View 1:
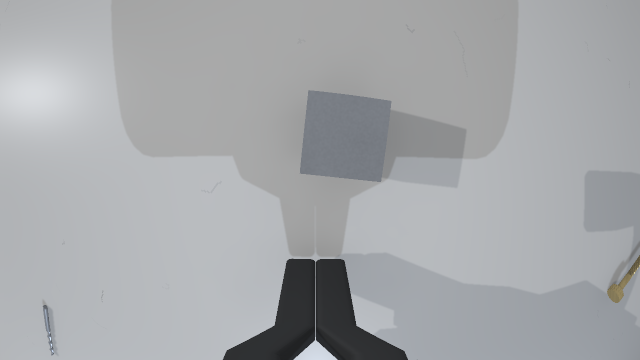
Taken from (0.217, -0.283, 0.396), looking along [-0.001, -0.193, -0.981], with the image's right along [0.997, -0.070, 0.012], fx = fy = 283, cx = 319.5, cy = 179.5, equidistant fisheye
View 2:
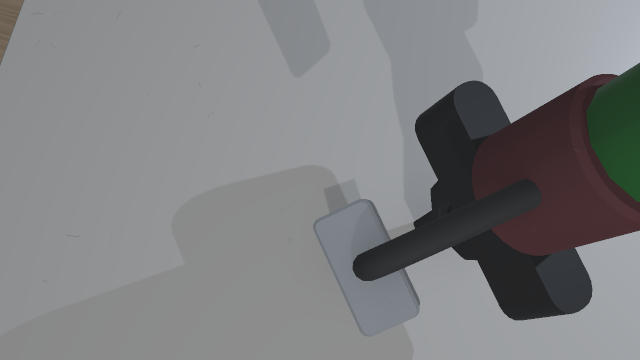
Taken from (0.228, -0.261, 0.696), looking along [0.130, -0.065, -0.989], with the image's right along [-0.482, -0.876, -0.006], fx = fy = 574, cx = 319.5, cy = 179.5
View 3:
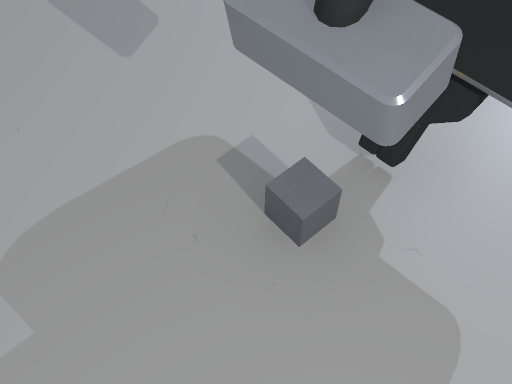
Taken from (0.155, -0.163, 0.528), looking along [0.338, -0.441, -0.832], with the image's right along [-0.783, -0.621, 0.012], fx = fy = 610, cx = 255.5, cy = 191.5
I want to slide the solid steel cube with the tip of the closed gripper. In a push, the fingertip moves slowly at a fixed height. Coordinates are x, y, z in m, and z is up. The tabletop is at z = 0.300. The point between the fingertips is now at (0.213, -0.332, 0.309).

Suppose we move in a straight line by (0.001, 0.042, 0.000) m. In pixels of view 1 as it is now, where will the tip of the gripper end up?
(308, 151)

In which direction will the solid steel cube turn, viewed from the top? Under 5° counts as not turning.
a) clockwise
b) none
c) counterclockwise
a

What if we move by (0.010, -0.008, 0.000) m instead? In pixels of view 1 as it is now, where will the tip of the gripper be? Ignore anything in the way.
(345, 287)
